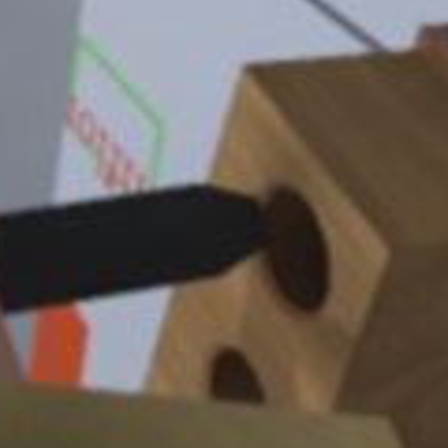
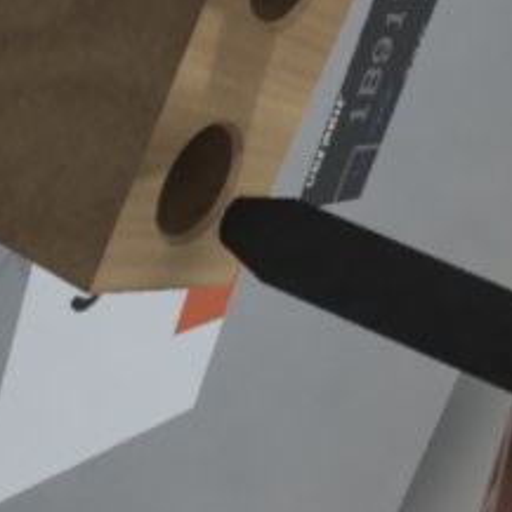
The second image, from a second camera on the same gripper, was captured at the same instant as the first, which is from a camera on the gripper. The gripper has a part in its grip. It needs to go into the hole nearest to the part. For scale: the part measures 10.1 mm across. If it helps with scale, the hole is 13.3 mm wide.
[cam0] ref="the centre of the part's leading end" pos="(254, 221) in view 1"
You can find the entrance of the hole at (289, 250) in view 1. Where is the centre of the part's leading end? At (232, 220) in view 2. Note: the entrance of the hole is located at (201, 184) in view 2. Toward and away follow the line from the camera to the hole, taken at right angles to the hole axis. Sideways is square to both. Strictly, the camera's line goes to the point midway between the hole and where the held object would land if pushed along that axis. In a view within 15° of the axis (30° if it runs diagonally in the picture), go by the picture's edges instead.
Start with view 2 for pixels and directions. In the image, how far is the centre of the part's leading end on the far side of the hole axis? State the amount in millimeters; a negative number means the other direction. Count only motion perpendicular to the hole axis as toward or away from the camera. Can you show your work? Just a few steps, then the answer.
View 2: tip at (232, 220), hole at (201, 184)
View 1: tip at (254, 221), hole at (289, 250)
Let g be the gap along the axis, d the offset away from view 2's camera, and s the offset downward in view 2
s ≈ 1.8 mm
In view 2 it looks 4.7 mm out along the axis: 0.89 g + 0.46 d = 4.7
In view 1 it looks -3.4 mm across the axis (down is positive): -0.87 d - 0.49 s = -3.4
Solving: g = 3.8 mm, d = 2.9 mm
Final answer: 2.9
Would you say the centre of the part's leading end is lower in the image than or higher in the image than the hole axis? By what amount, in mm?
lower, 1.8 mm
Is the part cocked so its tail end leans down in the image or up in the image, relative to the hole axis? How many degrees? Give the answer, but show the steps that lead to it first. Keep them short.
Tip at (232, 220)
30 mm back along its center line: (477, 326)
If it were straight, that would be at (465, 347)
The difference has a component of 24.1 px up in the image
At about 9.42 px/mm, that's 24.1 / 9.42 = 2.6 mm
Its tail end leans asin(2.6 / 30) = 5° that way, so its tip points down in the image
Final answer: up, 5°
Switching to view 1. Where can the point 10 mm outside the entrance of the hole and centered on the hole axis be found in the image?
(214, 260)
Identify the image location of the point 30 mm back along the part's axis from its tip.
(9, 262)
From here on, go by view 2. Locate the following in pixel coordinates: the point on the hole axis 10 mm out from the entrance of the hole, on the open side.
(277, 226)
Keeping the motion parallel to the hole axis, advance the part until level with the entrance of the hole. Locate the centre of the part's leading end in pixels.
(205, 205)
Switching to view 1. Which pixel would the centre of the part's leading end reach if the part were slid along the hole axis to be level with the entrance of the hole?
(282, 217)
